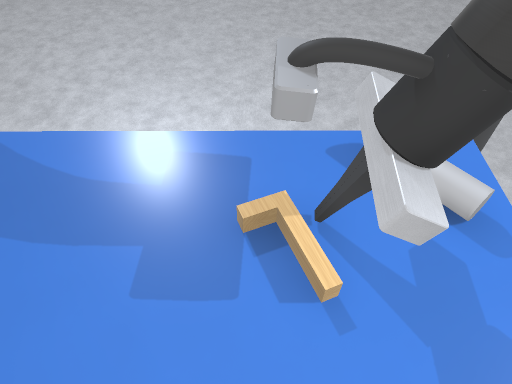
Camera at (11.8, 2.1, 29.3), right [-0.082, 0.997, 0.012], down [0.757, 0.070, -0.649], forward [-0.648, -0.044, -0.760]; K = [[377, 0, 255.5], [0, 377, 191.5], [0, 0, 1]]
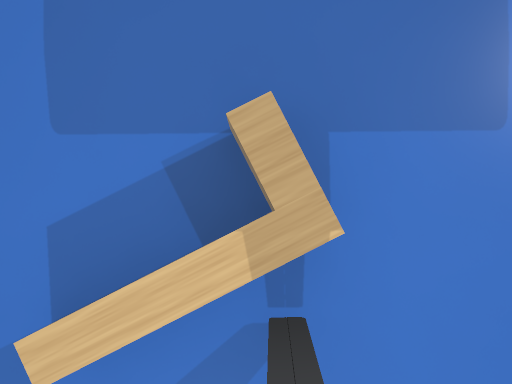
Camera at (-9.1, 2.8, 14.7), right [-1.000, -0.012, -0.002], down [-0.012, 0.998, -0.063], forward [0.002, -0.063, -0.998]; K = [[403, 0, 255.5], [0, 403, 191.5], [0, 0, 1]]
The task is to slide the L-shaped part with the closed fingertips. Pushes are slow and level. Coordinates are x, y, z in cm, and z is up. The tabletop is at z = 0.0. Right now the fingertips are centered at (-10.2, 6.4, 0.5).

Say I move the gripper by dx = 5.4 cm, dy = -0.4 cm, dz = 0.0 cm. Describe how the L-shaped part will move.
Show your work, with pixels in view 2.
The push goes from (286, 322) to (129, 309).
In view 2, it goes mostly left.
The center of mass is at (207, 250).
The push's line passes below the center of mass.
Pushing left, below the center of mass, turns it clockwise.
Answer: It slides, and turns clockwise by about 10° (seen from above).
